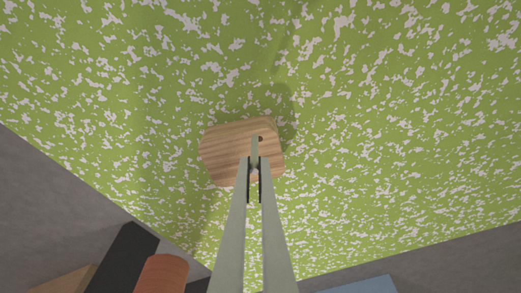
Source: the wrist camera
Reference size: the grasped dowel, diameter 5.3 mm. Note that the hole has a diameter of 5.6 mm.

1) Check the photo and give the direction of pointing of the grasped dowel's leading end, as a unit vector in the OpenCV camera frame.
[-0.01, -0.56, 0.83]

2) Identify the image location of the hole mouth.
(259, 138)

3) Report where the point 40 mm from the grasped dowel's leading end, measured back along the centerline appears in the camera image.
(254, 170)

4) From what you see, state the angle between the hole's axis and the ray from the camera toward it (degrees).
33°

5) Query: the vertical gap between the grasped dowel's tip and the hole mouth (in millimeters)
9 mm

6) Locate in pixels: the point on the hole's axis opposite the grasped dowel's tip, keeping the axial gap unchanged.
(259, 144)

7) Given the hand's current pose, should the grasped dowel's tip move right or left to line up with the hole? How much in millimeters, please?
right, 4 mm

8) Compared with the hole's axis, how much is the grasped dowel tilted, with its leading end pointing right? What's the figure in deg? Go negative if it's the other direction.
0

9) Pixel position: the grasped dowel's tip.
(255, 136)

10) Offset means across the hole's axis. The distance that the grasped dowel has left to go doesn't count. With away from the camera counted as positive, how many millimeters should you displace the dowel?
8 mm

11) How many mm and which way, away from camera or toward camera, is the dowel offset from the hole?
8 mm toward the camera.

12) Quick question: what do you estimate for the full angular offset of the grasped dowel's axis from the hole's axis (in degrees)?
0°
